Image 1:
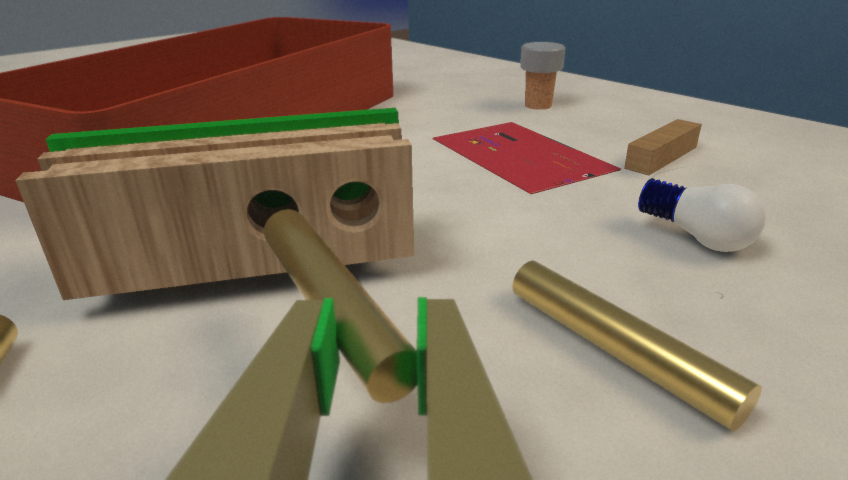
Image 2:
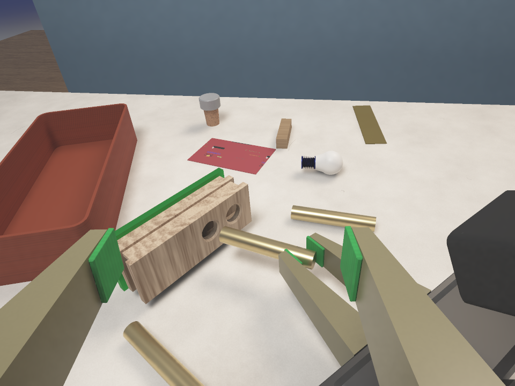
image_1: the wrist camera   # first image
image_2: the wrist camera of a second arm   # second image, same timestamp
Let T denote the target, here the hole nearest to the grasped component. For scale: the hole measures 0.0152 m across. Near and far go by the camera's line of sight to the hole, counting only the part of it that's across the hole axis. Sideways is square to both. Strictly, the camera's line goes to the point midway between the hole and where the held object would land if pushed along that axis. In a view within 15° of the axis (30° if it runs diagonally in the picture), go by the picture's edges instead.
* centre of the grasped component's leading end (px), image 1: (285, 229)
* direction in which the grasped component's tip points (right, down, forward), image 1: [-0.49, -0.43, 0.76]

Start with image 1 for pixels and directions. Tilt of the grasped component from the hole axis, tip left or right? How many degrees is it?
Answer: left, 17 degrees
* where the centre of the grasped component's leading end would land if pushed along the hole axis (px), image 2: (214, 228)
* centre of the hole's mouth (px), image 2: (211, 230)
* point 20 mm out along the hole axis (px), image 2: (229, 242)
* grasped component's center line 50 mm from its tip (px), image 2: (287, 252)
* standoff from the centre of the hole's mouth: 9.7 mm
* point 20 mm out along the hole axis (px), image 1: (272, 247)
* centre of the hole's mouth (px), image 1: (273, 215)
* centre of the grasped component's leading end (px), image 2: (223, 234)
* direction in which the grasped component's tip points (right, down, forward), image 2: [-0.91, -0.21, 0.37]

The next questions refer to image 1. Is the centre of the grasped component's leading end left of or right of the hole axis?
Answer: right
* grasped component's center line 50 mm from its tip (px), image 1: (357, 324)
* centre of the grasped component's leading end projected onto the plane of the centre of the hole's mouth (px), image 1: (285, 214)
